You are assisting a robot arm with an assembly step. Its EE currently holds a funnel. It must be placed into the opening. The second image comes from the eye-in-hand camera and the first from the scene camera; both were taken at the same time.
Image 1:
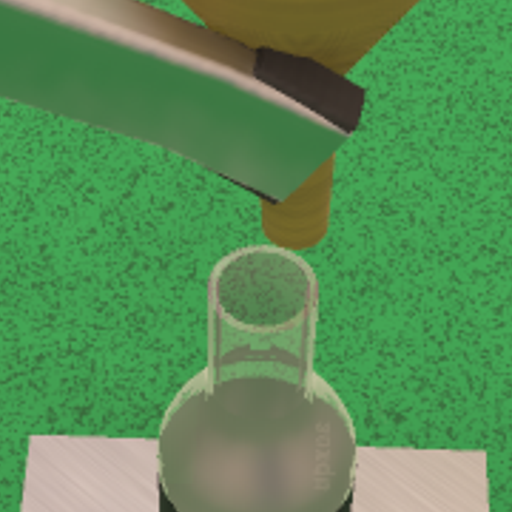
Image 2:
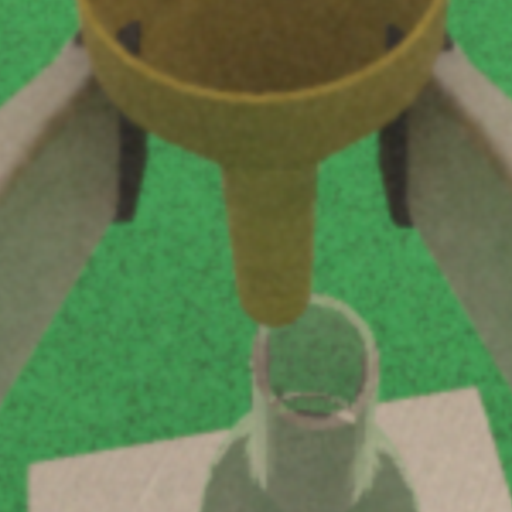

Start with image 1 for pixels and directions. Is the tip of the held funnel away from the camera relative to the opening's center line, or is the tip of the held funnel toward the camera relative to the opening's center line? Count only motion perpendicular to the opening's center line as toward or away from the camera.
Away
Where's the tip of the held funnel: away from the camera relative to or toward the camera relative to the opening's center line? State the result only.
Away
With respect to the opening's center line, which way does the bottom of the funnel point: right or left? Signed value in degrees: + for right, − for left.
1
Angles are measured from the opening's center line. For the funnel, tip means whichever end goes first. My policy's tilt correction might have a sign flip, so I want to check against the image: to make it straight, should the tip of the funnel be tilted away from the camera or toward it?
The tip should be tilted away from the camera.
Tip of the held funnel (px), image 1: [295, 224]
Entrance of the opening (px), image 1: [262, 288]
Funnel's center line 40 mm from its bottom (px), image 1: [298, 50]
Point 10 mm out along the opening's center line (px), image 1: [264, 252]
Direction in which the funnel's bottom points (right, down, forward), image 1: [0.04, 0.60, 0.80]
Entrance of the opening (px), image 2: [315, 358]
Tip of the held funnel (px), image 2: [274, 288]
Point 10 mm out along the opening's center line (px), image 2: [316, 320]
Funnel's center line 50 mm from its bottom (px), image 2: [265, 69]
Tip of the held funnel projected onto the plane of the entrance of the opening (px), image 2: [274, 329]
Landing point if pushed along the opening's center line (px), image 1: [292, 265]
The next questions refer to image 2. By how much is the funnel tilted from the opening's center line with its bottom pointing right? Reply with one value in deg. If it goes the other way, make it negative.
1
